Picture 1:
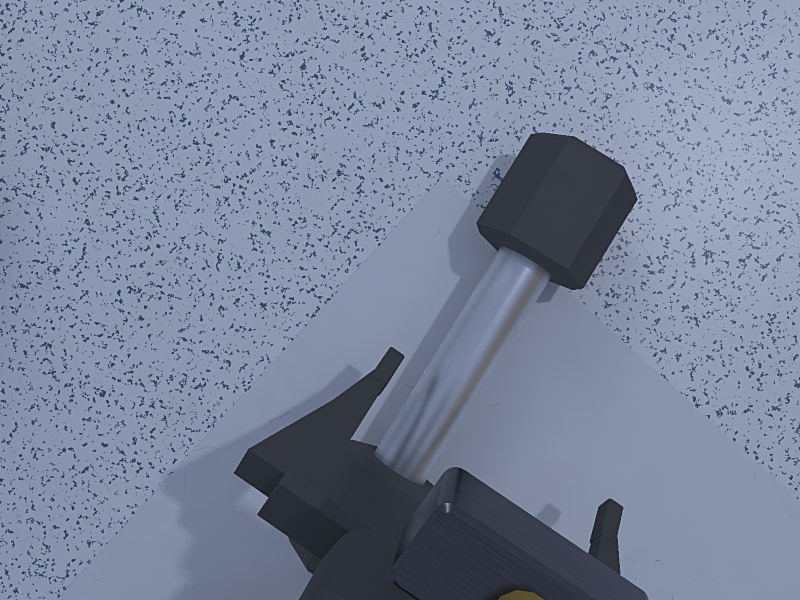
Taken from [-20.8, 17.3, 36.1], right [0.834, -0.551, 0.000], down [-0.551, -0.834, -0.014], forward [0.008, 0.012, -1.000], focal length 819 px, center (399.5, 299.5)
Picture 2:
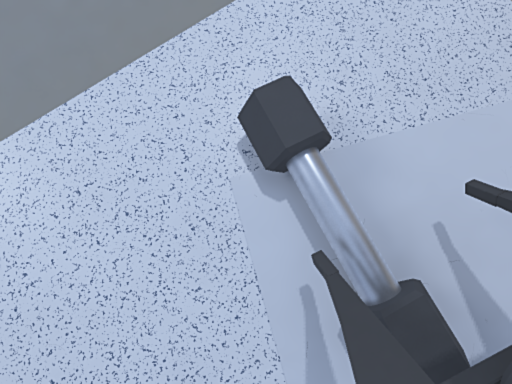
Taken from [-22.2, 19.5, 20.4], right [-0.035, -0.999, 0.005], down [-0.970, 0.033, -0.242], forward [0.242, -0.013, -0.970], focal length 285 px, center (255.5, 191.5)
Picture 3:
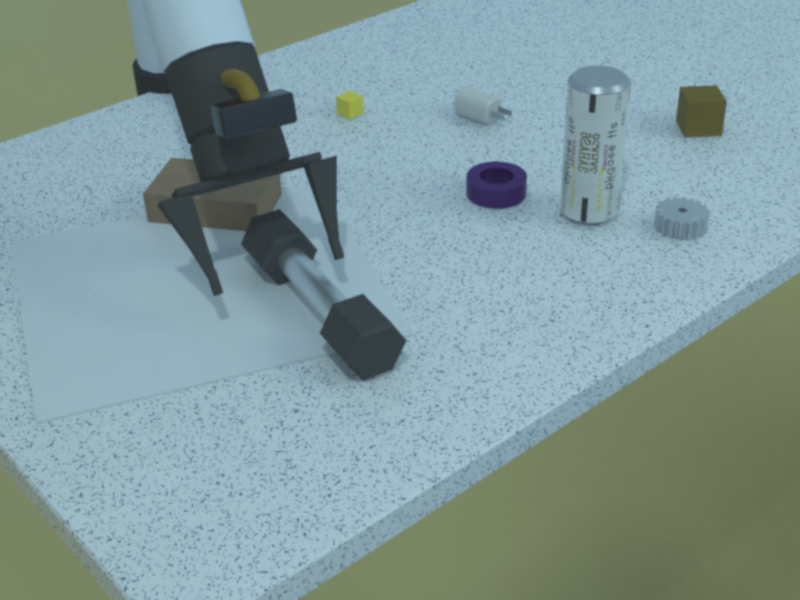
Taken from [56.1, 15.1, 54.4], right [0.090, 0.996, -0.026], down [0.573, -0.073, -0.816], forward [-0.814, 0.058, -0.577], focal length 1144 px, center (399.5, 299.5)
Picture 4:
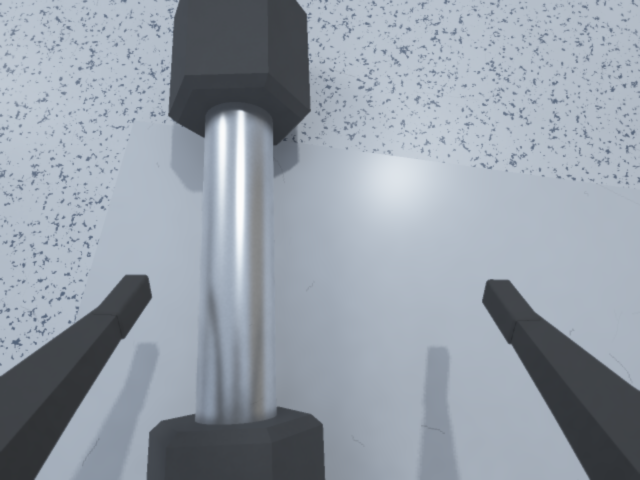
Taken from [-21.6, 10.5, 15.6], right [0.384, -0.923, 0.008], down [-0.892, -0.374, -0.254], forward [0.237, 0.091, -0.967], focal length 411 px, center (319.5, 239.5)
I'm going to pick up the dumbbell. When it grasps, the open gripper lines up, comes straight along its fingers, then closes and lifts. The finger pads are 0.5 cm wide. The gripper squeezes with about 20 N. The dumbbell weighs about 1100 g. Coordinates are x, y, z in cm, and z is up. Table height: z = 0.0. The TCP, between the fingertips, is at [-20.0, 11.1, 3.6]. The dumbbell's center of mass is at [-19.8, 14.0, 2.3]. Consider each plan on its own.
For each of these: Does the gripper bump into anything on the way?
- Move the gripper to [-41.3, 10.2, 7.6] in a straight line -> No.
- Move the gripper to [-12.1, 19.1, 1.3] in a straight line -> No.
